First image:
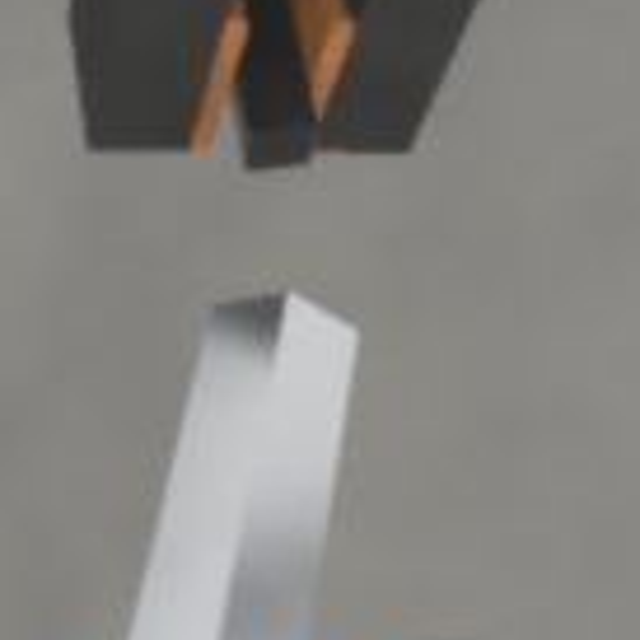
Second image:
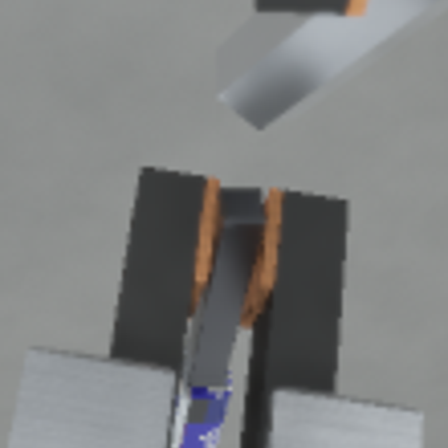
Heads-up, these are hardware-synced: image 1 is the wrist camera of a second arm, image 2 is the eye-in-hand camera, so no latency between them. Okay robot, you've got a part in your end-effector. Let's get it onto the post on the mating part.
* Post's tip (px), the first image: (281, 154)
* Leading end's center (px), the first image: (280, 341)
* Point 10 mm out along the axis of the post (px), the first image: (302, 253)
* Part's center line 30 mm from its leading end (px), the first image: (221, 630)
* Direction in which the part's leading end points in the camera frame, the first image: [0.30, -0.75, 0.59]
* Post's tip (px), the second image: (242, 203)
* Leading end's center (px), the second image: (257, 82)
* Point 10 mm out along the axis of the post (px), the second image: (252, 160)
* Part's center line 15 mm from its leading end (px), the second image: (315, 36)
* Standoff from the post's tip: 13 mm
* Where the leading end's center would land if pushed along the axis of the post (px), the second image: (244, 141)
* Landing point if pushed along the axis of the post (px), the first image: (255, 215)
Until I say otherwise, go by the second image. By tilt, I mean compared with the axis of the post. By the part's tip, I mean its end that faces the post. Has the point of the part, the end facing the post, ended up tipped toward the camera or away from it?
Away from it
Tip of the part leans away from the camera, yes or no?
Yes
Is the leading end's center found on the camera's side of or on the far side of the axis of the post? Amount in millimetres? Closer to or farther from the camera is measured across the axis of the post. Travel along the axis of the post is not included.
Far side, 11 mm
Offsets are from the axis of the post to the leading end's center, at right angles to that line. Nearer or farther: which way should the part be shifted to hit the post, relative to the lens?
Nearer
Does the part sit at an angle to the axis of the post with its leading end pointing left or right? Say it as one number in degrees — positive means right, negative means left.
-23.4
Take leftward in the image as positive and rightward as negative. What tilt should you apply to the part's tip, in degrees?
-23.4°
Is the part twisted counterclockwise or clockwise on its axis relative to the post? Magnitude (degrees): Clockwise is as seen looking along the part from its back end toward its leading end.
Clockwise, 1.8°
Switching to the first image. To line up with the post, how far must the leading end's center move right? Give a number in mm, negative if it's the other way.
+3
